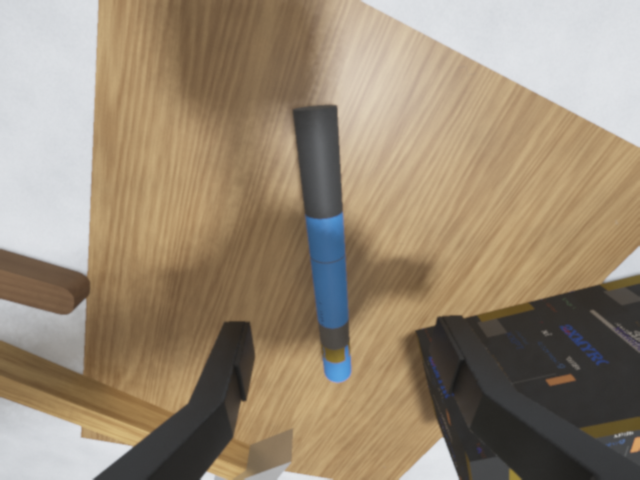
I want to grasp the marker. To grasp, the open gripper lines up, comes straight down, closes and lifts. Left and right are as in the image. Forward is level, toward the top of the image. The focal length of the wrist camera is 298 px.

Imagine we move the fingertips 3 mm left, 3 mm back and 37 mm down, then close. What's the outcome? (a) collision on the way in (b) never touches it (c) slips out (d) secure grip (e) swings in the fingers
d
